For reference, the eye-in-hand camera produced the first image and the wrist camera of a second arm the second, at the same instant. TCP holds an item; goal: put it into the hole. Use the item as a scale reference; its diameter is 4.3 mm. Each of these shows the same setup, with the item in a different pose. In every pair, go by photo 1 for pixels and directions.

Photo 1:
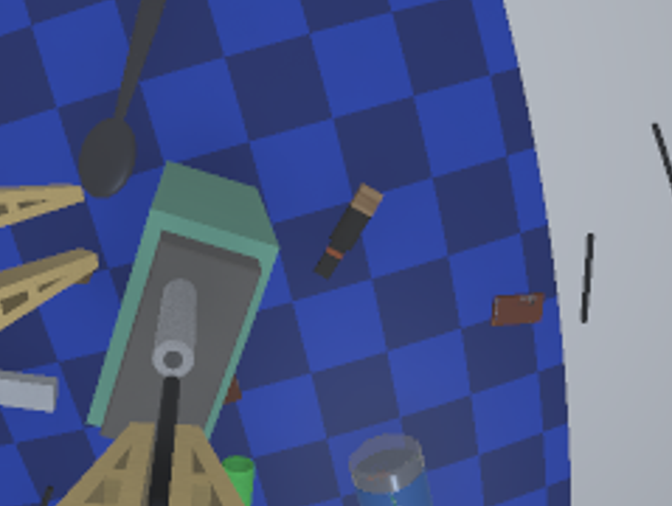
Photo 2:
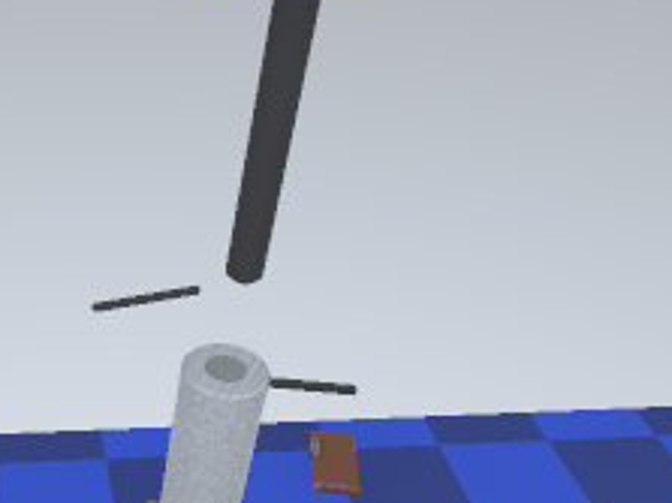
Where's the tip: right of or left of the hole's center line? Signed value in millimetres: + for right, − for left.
0

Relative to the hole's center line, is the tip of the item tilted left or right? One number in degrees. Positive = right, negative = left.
0

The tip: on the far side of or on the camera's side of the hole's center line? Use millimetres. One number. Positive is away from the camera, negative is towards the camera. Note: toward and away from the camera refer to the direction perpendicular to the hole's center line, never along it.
0

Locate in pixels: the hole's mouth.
(173, 359)

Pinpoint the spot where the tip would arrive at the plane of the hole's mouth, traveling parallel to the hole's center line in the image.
(174, 359)

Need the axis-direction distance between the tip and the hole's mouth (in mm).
13 mm

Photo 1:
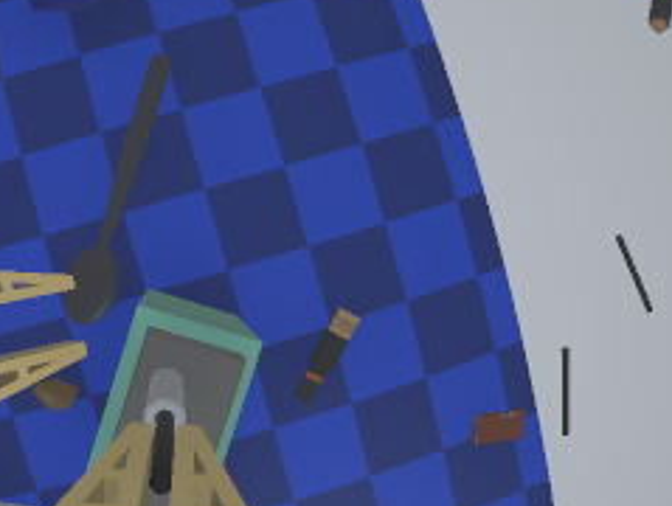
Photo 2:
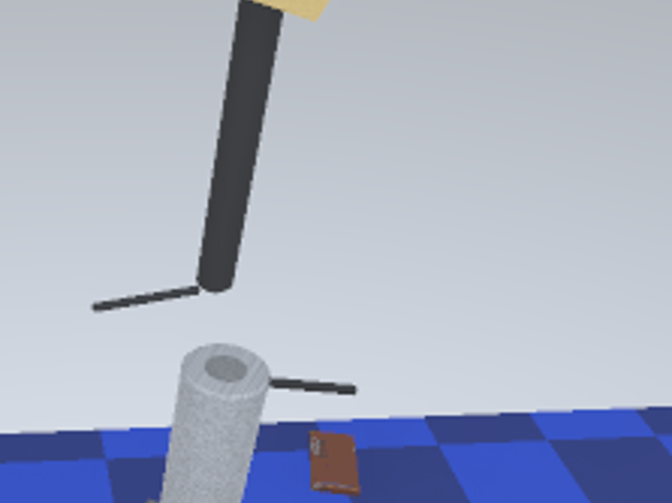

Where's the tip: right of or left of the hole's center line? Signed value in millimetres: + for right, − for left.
0

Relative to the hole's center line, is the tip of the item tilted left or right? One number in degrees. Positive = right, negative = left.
0

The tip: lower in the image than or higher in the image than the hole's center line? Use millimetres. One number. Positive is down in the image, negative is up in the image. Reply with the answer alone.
-3

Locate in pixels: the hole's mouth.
(164, 419)

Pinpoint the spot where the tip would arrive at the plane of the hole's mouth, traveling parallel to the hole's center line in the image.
(165, 407)

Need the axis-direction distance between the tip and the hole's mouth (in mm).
12 mm

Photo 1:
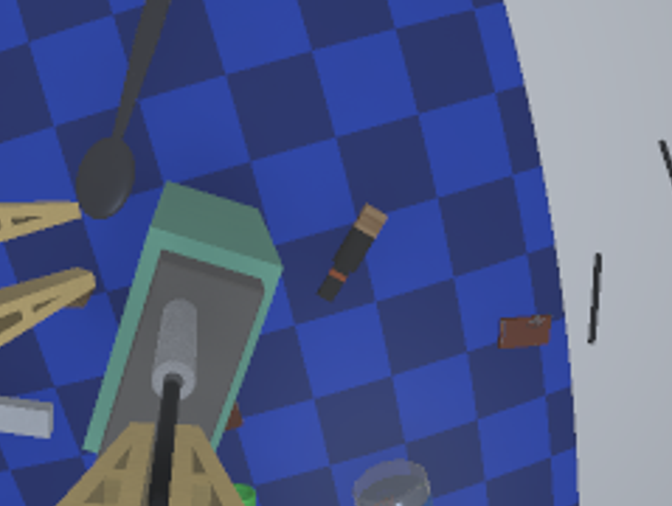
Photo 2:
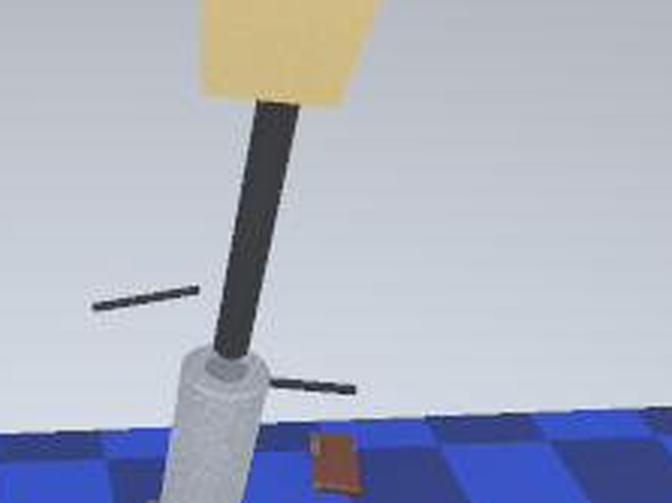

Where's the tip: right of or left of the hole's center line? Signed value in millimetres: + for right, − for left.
0

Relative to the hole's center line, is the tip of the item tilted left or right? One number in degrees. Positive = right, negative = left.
0

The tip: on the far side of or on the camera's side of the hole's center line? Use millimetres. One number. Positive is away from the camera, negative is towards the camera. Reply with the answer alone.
0

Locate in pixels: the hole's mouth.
(173, 382)

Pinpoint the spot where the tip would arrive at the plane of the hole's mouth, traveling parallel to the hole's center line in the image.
(172, 382)

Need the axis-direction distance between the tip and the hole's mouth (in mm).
3 mm

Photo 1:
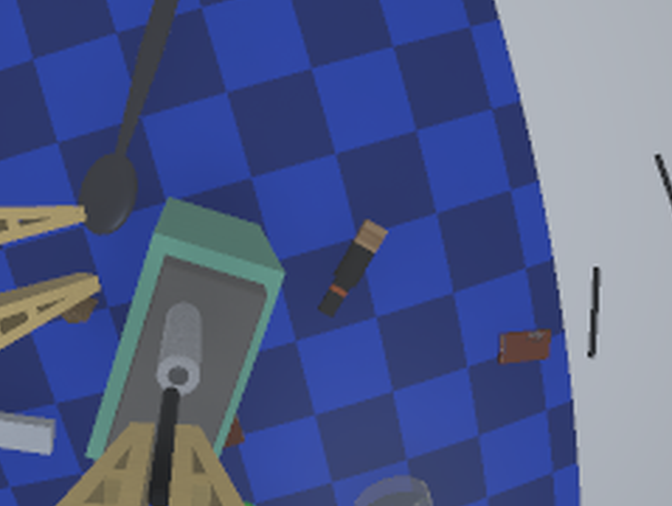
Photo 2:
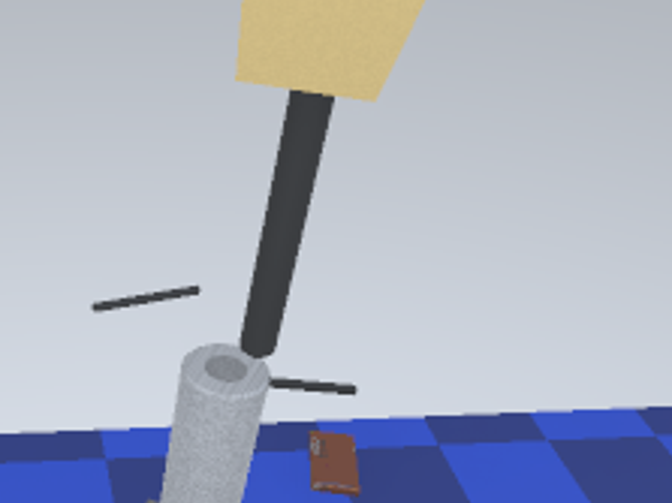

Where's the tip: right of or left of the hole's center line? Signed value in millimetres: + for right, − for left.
-1

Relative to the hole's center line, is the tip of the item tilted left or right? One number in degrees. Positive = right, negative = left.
0

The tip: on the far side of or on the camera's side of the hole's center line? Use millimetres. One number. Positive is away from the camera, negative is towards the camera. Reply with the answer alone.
+3

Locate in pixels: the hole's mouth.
(178, 375)

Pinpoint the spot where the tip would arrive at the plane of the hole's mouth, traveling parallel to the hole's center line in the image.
(171, 386)

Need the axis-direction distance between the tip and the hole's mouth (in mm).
4 mm

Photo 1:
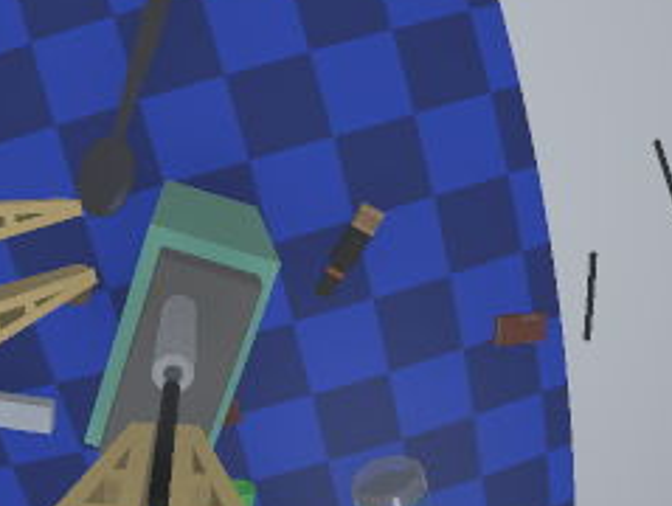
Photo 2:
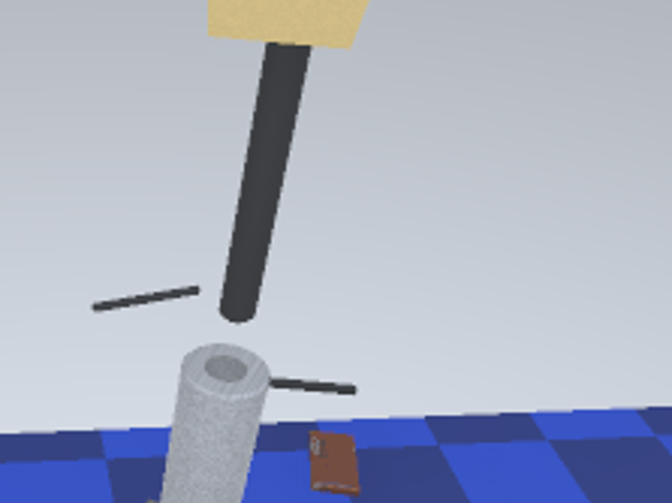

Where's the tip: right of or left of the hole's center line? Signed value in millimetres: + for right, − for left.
0

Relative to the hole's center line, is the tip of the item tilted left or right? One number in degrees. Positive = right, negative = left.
0

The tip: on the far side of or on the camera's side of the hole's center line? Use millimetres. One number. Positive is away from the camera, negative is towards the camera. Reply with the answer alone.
0

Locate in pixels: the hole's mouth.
(172, 374)

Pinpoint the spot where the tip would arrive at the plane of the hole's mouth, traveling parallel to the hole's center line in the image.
(172, 374)

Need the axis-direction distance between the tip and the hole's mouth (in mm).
8 mm
